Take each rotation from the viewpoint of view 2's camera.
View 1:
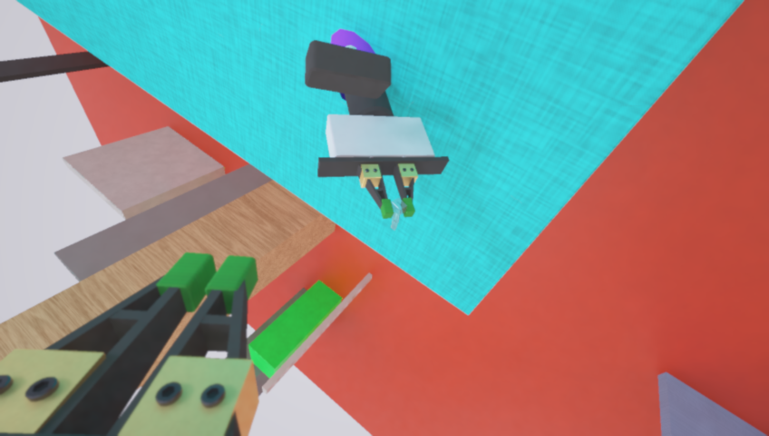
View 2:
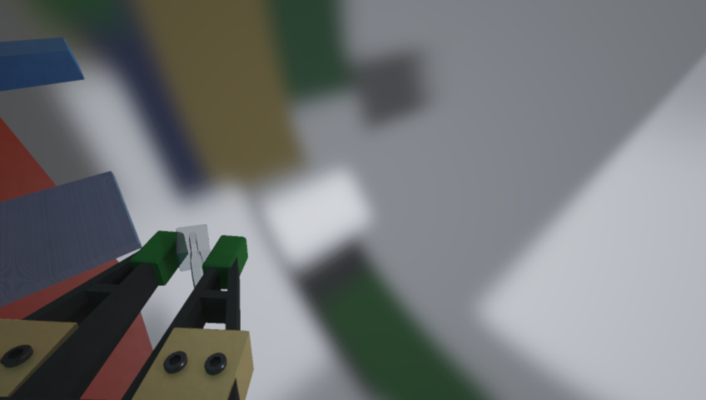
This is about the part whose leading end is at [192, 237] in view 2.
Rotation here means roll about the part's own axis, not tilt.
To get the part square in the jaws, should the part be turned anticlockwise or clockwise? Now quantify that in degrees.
clockwise, 25°
